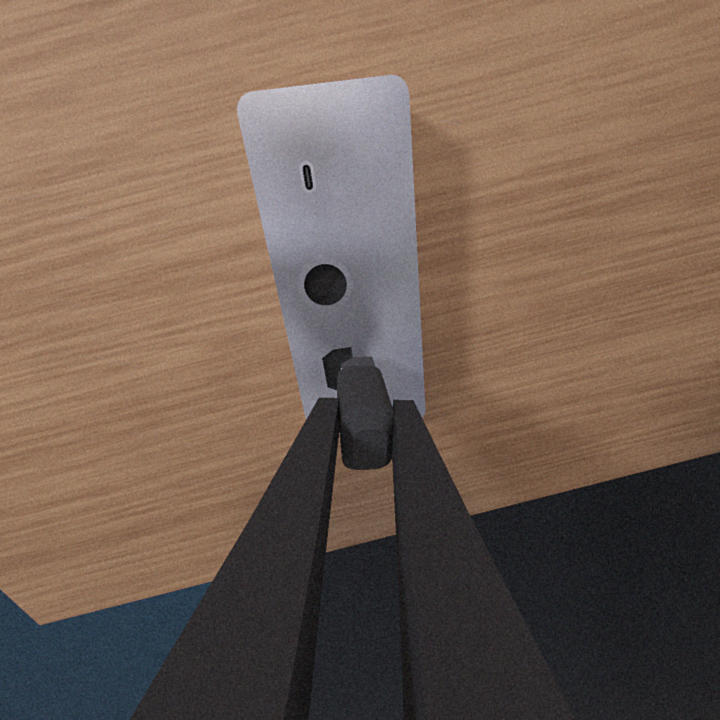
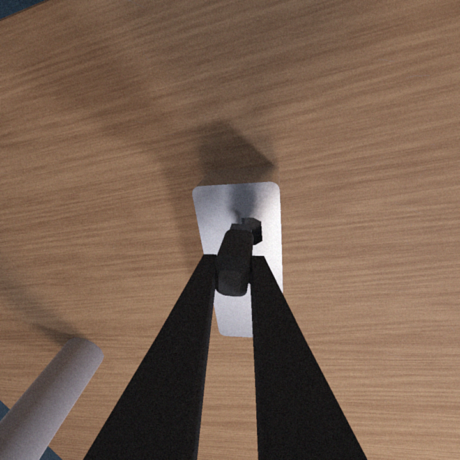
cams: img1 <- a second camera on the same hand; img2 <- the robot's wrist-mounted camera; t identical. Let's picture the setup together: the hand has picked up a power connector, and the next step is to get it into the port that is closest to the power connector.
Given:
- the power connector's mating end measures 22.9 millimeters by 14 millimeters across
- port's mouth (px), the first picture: [339, 370]
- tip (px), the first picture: [356, 379]
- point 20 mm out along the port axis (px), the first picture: [342, 392]
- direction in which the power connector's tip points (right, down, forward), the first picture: [-0.12, -0.46, 0.88]
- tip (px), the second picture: [241, 238]
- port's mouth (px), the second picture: [252, 231]
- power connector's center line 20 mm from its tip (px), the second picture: [237, 253]
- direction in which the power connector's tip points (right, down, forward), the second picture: [0.15, -0.47, 0.87]
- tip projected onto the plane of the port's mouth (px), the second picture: [242, 231]
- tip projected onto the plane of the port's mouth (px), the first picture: [354, 368]

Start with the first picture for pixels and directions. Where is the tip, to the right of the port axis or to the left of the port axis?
right

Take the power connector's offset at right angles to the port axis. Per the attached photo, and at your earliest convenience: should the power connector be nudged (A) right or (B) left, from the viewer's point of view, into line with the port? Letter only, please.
B

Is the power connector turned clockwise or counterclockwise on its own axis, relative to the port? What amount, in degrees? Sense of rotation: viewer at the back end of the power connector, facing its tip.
clockwise, 8°

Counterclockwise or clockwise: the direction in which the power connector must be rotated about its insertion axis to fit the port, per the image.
counterclockwise

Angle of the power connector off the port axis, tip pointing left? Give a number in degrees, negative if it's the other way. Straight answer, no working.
0

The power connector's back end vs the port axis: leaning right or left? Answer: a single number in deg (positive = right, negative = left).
0
